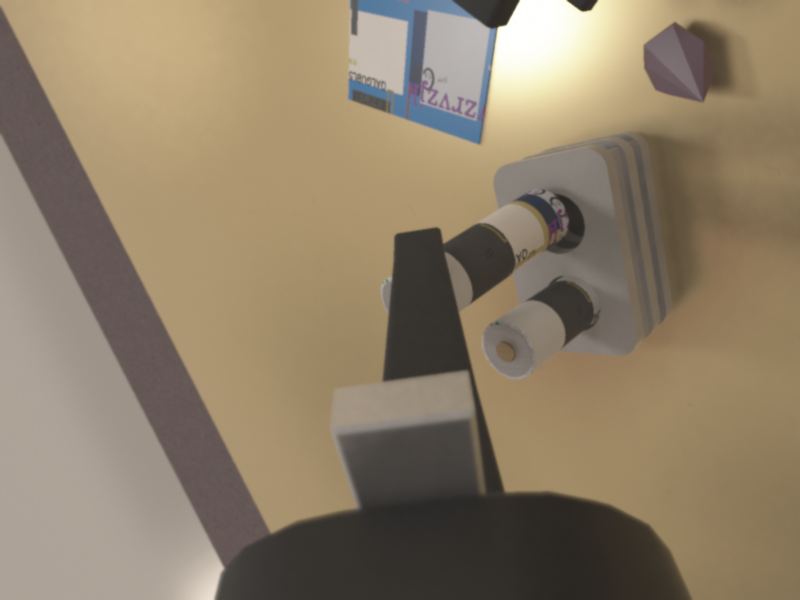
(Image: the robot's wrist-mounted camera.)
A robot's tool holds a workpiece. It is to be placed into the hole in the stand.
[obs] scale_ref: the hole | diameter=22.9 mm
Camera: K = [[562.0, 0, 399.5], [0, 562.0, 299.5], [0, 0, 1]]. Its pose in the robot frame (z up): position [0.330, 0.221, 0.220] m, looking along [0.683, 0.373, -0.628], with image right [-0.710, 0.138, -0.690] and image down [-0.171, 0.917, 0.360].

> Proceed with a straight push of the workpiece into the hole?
No. Tilt the workpiece's rear end 5° up in the image and 10° closer to the camera, pivoting on its tip. Move the workpiece 4.7 mm down in the image. Then push it straight in.
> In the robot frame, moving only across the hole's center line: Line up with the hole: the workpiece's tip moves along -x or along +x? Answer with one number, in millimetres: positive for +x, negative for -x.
-2.5
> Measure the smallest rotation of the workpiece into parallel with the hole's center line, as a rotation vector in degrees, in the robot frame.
[9, -6, 0]
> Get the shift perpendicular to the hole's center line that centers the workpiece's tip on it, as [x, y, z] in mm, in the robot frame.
[-2.5, 4.0, 0.0]
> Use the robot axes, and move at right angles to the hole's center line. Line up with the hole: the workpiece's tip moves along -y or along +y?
+y
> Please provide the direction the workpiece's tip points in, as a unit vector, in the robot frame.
[-0.11, -0.15, -0.98]
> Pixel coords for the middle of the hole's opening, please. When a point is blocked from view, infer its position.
(555, 224)
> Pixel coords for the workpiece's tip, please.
(544, 215)
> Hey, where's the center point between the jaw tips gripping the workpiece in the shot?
(426, 287)
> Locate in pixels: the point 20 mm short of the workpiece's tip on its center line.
(508, 239)
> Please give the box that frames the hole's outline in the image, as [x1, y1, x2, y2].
[528, 193, 584, 253]
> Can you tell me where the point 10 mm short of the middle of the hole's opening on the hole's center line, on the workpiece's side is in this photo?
(541, 232)
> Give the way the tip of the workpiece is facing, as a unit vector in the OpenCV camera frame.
[0.73, -0.48, 0.49]
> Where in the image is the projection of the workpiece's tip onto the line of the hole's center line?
(550, 226)
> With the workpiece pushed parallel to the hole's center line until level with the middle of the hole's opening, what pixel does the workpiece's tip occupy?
(549, 213)
